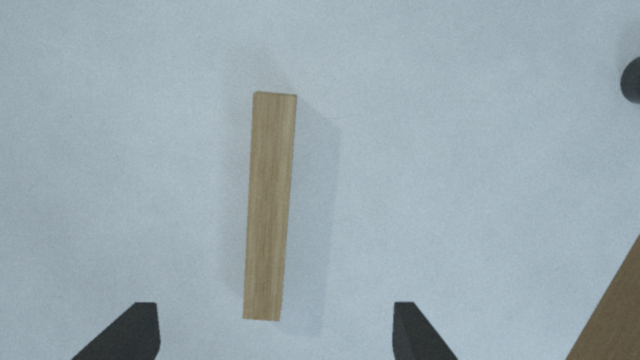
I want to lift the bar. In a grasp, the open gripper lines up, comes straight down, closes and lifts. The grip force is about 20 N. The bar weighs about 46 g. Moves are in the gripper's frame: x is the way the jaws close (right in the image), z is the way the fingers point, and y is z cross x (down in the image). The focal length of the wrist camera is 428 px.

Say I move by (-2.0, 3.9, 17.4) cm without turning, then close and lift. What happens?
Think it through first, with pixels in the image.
Open fingertips: (225, 221) and (315, 221)
Their height above the table: 0.7 cm
Way in: clear.
The fingers overlap it by 1.3 cm from their tips.
Width at the pads: 2.6 cm
Once gripped, the pads press on it head-on.
Weight: about 46 g
Center of mass: (268, 210), 0.9 cm horizontally from the middle of where it's gripped
The pads can hold that.
Answer: It's held firmly, and lifts cleanly.
